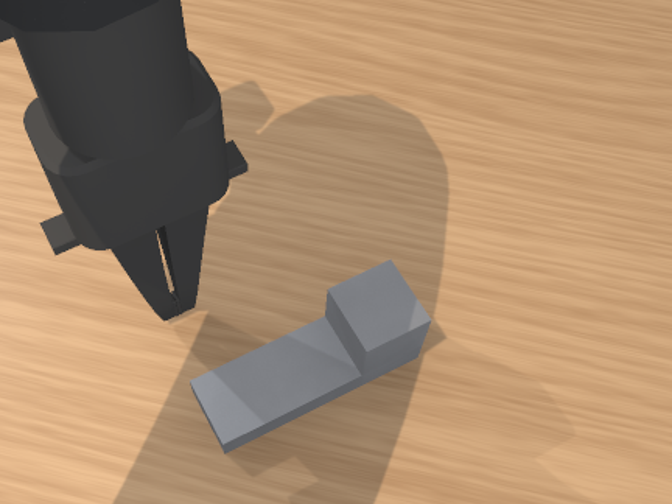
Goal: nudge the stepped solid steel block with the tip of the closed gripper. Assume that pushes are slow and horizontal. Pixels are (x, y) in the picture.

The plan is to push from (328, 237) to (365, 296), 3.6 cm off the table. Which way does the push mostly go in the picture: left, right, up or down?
down

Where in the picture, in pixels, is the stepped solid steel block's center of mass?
(331, 350)

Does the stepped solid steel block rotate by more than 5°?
Yes.
